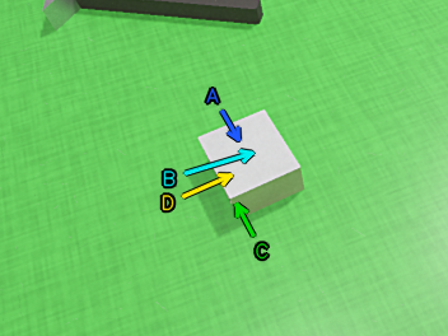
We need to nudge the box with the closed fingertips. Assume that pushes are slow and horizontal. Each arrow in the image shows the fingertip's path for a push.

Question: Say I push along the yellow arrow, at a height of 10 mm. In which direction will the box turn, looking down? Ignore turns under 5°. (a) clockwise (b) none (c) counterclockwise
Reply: b
